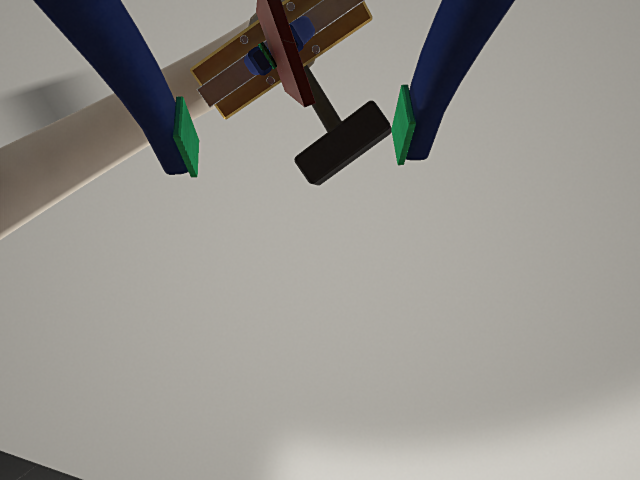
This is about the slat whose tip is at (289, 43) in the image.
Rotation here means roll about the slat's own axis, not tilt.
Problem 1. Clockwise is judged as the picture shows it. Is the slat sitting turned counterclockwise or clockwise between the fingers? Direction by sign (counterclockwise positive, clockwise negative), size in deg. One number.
-13
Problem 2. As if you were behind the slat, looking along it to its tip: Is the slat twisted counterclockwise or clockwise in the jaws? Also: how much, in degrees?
counterclockwise, 13°
